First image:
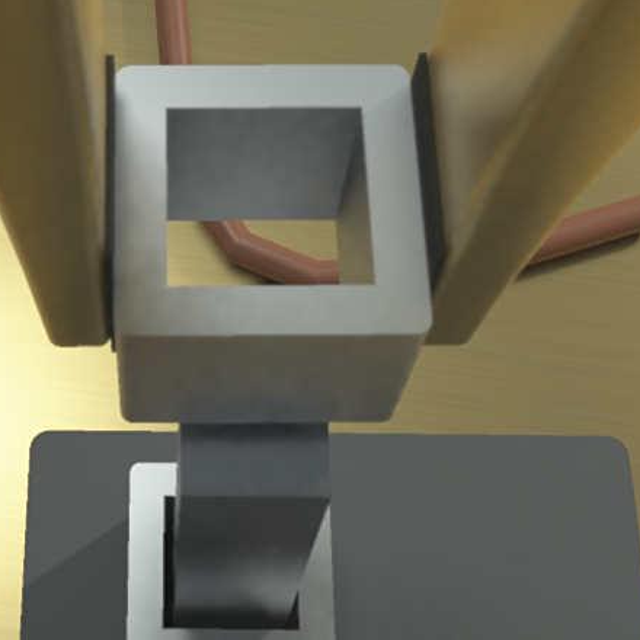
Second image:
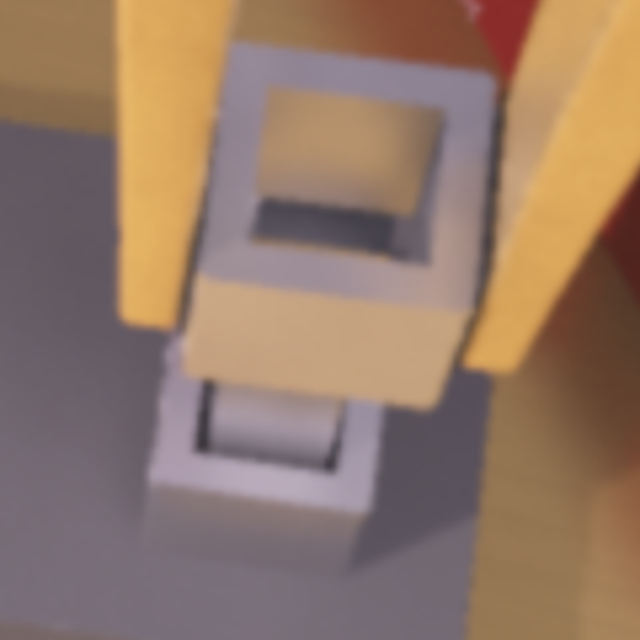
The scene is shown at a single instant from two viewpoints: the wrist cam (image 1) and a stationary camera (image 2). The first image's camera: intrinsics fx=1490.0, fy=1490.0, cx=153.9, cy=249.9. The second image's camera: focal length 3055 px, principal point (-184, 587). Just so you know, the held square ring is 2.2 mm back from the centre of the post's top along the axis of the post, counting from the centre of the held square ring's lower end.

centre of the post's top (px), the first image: (254, 424)
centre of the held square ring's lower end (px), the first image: (252, 298)
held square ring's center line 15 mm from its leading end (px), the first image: (264, 217)
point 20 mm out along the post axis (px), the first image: (270, 330)
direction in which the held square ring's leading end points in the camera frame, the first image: [0.00, 0.44, 0.90]
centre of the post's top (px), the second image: (329, 187)
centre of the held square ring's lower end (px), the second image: (319, 279)
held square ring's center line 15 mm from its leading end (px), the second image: (341, 197)
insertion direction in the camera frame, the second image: [0.03, 0.36, 0.93]
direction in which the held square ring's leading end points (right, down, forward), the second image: [0.03, 0.36, 0.93]
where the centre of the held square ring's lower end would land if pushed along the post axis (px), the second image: (316, 290)
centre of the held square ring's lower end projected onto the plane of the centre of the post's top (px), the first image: (251, 309)

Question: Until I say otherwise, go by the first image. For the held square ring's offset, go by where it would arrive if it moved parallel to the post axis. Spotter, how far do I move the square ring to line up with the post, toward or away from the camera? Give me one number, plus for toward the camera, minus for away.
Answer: +10 mm

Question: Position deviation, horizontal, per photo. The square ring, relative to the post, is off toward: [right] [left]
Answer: Left

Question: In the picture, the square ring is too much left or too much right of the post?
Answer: Too much left

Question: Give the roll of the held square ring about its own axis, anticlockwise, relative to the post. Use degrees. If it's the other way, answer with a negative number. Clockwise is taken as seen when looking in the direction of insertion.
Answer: 1.0

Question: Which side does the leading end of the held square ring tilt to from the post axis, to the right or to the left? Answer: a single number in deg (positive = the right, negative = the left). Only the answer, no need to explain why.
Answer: 0.0

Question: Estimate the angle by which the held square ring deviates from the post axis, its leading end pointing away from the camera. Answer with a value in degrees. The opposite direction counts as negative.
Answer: 0.0
